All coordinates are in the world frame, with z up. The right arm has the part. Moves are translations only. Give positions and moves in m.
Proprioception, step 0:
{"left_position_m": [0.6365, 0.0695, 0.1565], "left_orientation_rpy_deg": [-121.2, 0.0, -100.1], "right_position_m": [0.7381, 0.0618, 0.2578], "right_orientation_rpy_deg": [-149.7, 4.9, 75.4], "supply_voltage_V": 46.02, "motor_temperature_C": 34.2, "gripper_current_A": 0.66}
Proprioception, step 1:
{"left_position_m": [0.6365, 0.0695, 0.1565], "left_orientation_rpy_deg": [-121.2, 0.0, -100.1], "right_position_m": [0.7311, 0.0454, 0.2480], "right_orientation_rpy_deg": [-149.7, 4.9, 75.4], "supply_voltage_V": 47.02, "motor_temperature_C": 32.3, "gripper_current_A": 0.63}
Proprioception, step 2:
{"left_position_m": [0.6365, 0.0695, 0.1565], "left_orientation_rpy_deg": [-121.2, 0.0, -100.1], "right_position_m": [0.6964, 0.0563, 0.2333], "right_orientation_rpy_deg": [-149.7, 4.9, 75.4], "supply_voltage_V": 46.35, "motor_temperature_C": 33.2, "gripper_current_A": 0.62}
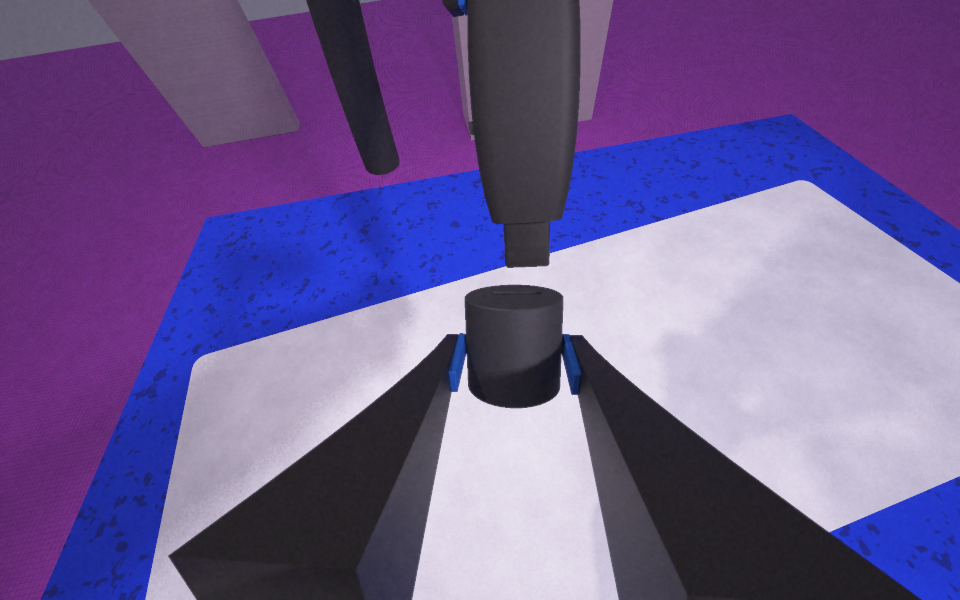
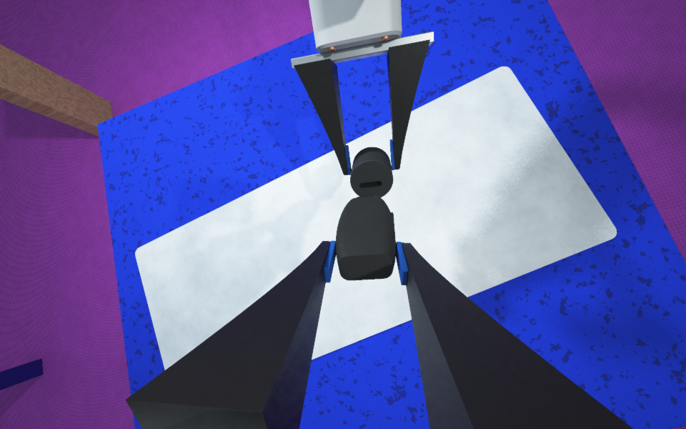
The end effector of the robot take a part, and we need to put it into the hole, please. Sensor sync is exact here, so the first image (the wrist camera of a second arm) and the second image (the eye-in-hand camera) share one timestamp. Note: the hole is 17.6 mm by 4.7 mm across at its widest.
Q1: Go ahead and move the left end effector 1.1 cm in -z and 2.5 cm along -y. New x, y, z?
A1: [0.6365, 0.0445, 0.1455]
